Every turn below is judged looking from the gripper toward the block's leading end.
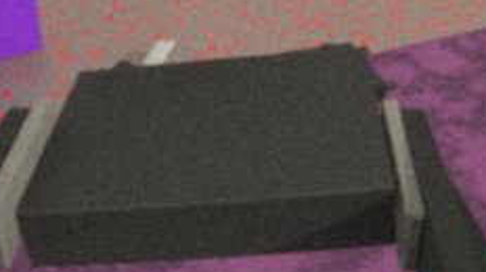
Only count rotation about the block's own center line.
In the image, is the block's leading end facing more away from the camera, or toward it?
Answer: away

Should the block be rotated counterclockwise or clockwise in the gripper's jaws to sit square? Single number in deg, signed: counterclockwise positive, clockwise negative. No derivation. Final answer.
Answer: -6

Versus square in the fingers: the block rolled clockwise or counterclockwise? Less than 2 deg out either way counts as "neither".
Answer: counterclockwise
